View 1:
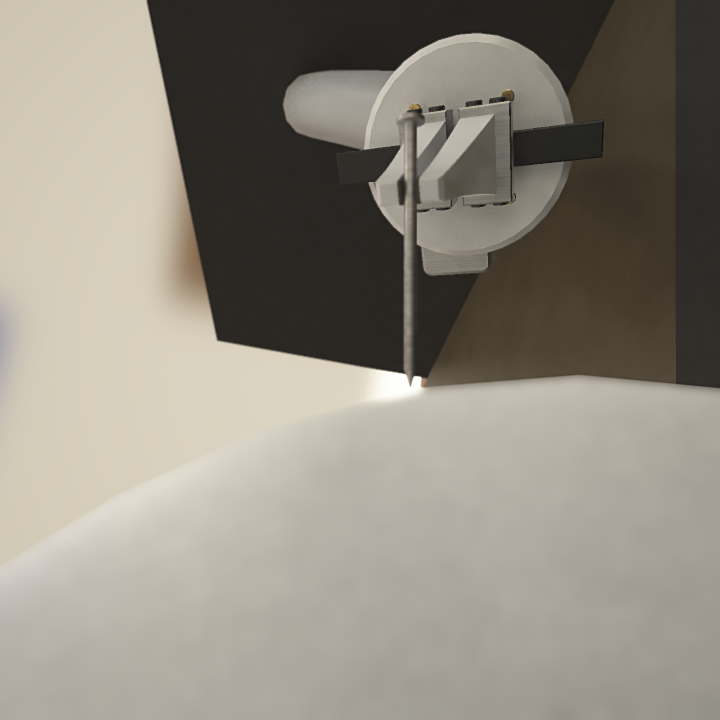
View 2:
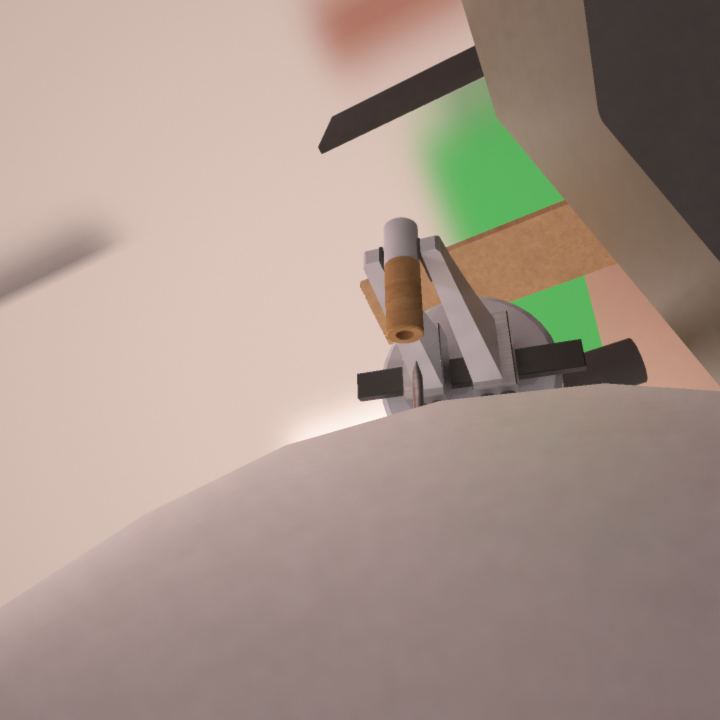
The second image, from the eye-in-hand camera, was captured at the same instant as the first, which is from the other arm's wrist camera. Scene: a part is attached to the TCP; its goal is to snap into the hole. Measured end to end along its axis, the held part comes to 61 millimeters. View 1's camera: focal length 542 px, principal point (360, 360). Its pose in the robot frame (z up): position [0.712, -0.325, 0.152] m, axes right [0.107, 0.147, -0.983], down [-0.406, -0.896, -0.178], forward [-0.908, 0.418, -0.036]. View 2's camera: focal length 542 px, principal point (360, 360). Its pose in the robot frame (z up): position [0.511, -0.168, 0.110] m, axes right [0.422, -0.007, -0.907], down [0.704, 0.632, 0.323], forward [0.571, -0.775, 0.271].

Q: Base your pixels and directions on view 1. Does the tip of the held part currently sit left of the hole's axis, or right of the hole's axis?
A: right
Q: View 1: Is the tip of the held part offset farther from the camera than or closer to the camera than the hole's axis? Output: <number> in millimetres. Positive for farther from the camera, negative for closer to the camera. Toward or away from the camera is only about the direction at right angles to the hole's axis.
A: -3
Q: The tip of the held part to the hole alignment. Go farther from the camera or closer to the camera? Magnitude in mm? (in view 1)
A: 3 mm farther
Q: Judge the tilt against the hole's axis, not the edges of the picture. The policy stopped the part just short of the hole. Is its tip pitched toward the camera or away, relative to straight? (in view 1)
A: Its tip is pitched away from the camera.
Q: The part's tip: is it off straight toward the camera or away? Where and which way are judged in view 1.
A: Away, by 3°.
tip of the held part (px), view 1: (410, 387)
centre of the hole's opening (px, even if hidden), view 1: (401, 413)
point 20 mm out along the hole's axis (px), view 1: (401, 328)
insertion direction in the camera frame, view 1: [-0.01, 1.00, -0.02]
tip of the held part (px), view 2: (416, 361)
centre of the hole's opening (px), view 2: (405, 335)
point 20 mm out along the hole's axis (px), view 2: (408, 407)
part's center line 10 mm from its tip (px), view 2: (418, 397)
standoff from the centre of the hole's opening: 6 mm
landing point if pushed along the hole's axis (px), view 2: (415, 340)
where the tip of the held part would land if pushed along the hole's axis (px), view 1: (410, 414)
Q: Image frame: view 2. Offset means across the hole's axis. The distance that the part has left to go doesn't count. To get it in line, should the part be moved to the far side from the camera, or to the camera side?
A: To the camera side, 3 mm.
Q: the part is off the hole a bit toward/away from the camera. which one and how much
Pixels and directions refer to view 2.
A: away, 3 mm
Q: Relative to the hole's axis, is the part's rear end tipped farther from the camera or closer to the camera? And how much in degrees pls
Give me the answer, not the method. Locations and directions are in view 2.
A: 3 degrees farther
